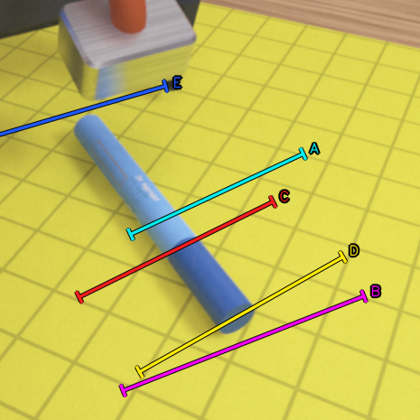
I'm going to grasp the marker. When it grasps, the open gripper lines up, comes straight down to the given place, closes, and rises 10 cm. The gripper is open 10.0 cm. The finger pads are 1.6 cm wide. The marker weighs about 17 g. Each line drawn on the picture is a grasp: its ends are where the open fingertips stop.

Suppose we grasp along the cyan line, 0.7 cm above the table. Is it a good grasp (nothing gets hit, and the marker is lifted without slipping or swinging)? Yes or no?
Yes
